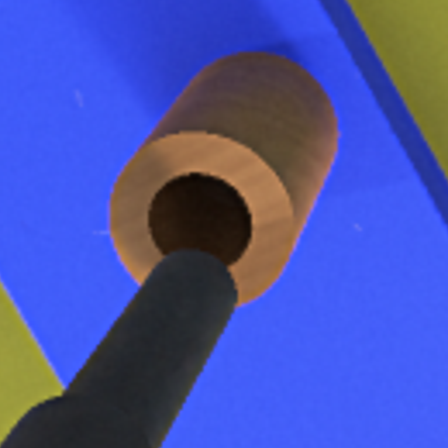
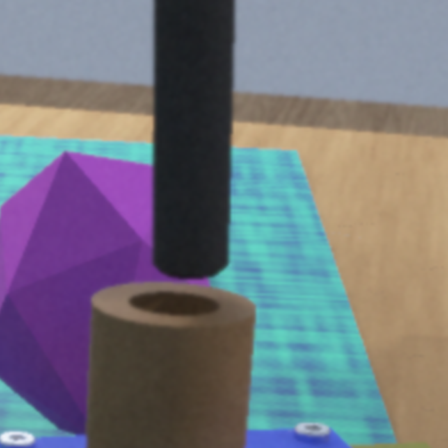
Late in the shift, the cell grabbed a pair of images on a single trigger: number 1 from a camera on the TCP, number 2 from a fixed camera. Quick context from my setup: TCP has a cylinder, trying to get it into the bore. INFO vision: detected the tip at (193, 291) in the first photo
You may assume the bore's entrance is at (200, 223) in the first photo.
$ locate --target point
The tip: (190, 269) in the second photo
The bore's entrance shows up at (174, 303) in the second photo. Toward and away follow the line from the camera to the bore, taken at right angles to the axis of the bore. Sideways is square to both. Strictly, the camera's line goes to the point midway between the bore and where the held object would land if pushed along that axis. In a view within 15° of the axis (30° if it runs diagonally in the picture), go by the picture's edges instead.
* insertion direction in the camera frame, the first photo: [0.28, -0.26, 0.92]
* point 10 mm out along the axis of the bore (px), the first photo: (182, 252)

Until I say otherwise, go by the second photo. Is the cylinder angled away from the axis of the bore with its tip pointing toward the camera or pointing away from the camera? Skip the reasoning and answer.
away

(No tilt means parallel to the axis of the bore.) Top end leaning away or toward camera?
toward
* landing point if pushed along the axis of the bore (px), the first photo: (198, 281)
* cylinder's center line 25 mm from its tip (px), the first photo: (150, 359)

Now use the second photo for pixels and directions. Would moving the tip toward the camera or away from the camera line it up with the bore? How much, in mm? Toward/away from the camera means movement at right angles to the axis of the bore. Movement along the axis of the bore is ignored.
7.2 mm toward

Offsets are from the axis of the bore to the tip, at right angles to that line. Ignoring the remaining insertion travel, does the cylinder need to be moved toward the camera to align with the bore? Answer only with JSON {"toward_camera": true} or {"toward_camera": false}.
{"toward_camera": true}

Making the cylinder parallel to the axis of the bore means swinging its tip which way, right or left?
left

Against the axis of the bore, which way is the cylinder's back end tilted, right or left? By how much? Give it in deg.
2.5° left
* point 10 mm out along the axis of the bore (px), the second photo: (178, 232)
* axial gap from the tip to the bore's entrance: 3.0 mm
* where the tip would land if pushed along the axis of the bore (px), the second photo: (188, 290)
